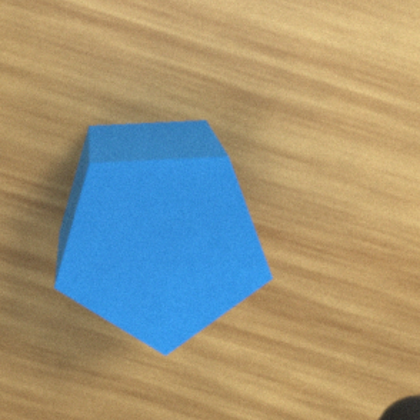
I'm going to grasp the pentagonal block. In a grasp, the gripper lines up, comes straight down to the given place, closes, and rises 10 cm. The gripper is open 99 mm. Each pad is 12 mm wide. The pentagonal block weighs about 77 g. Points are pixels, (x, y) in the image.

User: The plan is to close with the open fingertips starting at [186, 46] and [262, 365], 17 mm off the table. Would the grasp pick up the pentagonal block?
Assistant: Yes
